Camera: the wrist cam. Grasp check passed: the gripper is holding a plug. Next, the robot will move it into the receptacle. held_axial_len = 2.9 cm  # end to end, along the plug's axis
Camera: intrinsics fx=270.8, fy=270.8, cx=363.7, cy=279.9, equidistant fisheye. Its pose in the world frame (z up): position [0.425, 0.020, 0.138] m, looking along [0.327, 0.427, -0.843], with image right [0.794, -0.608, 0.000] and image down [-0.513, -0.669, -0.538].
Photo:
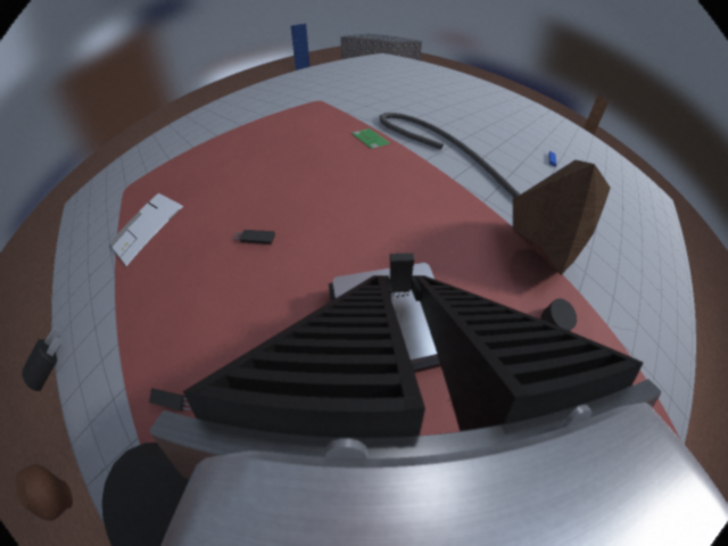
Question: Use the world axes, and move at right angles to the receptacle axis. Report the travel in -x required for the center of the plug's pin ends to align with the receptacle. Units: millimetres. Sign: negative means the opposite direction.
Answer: -2.7
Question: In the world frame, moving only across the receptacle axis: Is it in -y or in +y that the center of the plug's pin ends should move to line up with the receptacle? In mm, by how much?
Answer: 0.2 mm +y
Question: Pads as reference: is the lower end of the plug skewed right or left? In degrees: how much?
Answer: 4° right
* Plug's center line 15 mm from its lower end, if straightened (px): [403, 277]
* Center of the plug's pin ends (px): [399, 296]
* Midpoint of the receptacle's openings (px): [402, 295]
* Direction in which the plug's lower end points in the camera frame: [0.07, 0.53, 0.85]
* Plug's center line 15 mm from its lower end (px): [400, 278]
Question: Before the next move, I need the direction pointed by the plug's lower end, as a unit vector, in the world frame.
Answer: [0.06, -0.04, -1.00]
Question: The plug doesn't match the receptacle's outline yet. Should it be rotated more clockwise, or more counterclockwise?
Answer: It should be rotated more counterclockwise.
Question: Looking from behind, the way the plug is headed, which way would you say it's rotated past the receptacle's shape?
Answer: Clockwise.
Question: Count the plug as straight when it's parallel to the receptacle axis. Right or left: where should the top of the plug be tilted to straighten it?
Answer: right
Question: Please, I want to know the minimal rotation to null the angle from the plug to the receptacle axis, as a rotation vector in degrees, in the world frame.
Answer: [2, 4, 0]
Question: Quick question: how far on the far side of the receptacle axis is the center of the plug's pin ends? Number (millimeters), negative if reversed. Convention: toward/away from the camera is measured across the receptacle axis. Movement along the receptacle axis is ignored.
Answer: -2.3
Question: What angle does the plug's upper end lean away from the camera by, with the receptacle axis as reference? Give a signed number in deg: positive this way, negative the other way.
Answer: -2
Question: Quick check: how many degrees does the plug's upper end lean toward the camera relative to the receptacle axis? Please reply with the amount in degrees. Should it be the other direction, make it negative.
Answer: 2
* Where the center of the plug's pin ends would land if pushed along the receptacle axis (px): [398, 299]
